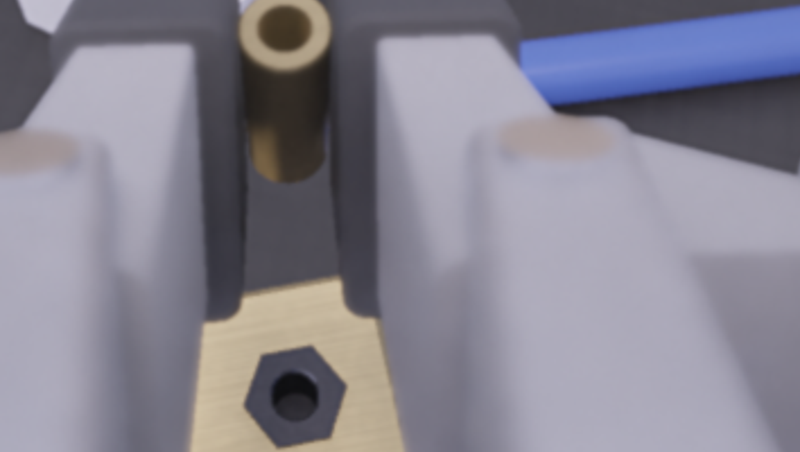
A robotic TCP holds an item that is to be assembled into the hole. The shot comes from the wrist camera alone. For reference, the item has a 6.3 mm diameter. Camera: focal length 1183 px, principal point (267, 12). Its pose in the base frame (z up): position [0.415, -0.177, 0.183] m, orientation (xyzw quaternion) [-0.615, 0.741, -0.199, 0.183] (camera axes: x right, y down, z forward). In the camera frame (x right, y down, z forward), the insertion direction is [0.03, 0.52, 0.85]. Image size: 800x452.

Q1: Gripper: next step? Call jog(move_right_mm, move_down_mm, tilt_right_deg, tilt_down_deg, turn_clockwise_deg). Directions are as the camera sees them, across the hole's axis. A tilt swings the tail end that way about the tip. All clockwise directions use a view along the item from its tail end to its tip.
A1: jog(0.0, 0.0, 0, 0, 0)

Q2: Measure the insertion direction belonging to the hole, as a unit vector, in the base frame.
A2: [0.00, 0.00, -1.00]

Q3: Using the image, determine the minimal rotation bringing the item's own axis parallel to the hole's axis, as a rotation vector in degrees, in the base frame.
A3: [0, 0, 0]

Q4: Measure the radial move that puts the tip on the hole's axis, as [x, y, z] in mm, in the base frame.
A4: [0.0, 0.0, 0.0]

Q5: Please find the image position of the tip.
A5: (287, 146)

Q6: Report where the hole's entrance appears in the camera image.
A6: (295, 394)

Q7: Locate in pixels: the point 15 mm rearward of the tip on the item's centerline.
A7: (285, 54)

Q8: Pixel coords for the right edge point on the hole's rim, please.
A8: (318, 394)

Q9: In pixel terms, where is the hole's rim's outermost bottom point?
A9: (295, 419)

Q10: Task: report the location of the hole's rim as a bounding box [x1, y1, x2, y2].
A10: [271, 370, 318, 419]

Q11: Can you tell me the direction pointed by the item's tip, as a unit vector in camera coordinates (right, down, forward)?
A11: [0.03, 0.52, 0.85]

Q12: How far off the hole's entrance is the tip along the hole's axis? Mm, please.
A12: Can't tell exactly from nearly end-on: probably 71 to 89 mm. A look from the side would settle it.

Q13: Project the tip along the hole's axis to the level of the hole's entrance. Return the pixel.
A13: (295, 394)
